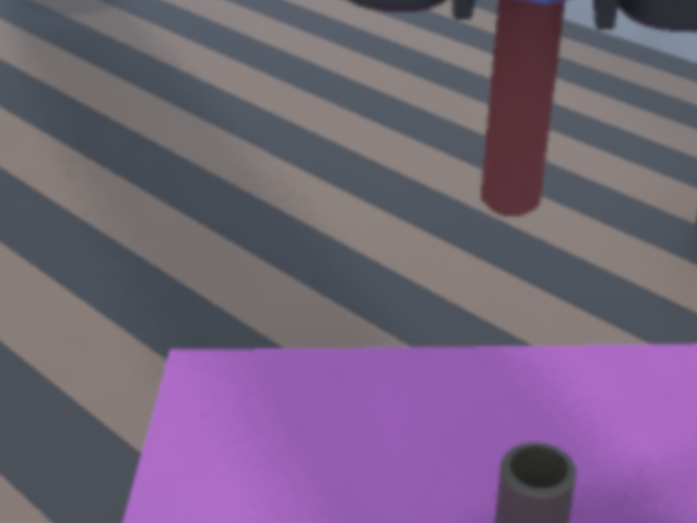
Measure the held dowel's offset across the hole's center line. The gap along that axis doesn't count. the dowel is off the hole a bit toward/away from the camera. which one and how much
away, 7 mm
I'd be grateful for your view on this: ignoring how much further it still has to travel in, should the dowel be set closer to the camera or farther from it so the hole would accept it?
closer
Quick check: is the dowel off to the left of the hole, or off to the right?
It's off to the left.
